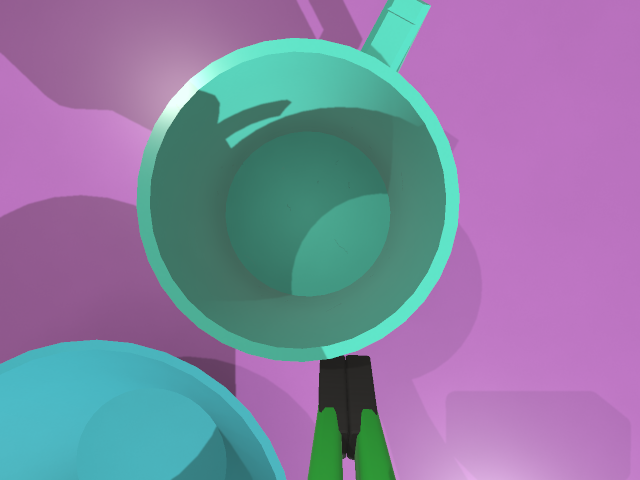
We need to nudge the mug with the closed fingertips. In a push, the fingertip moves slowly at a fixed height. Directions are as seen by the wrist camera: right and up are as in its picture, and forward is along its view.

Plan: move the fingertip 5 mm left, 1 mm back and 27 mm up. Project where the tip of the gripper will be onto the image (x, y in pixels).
(328, 286)

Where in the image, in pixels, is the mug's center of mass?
(312, 197)

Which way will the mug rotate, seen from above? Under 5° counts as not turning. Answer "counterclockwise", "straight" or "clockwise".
straight

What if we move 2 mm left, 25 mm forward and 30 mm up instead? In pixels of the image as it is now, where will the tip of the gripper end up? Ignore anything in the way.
(335, 271)

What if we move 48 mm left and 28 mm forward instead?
(222, 344)

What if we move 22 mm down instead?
(344, 432)

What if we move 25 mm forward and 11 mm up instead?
(340, 319)

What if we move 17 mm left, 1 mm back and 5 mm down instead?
(293, 383)

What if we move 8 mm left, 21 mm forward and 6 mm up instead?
(321, 334)

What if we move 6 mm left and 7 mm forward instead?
(326, 360)
